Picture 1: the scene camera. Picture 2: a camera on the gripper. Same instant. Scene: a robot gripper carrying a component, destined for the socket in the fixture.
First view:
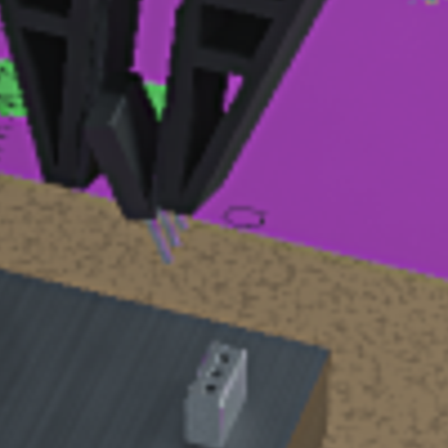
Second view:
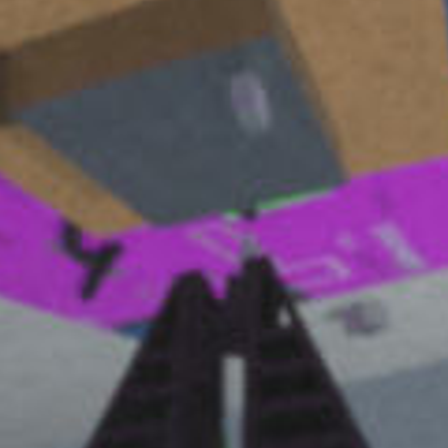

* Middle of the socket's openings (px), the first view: (216, 372)
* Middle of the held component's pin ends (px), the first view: (176, 244)
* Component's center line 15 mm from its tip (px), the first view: (129, 141)
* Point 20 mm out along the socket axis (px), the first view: (217, 241)
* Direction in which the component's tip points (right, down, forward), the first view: [0.23, 0.70, 0.68]
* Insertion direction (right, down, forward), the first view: [-0.10, 0.71, 0.70]
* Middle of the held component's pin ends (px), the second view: (251, 236)
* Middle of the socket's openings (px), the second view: (252, 121)
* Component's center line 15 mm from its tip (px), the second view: (237, 321)
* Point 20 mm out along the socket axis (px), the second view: (269, 225)
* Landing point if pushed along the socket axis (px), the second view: (235, 131)
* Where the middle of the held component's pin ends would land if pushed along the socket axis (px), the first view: (176, 378)

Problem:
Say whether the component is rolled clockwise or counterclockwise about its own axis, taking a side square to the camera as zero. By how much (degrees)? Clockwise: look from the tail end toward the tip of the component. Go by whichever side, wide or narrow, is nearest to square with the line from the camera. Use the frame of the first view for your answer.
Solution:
Can't tell exactly from this view: probably between 50° clockwise and 22° clockwise. A closer look or another angle would help.

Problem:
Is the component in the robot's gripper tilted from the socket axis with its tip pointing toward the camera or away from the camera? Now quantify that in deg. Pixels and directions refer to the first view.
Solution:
2° toward

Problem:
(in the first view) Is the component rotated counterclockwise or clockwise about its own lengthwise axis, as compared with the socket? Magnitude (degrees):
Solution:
Can't tell exactly from this view: somewhere between 25° clockwise and 4° counterclockwise. A closer look or another angle would help.

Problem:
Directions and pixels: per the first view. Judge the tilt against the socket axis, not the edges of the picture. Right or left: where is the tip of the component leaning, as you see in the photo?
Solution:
right

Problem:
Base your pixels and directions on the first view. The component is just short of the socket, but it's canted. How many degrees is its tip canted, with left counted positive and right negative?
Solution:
-19°

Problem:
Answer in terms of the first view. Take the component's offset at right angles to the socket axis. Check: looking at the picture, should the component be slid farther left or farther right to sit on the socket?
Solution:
Farther right

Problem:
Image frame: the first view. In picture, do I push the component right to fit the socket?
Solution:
Yes
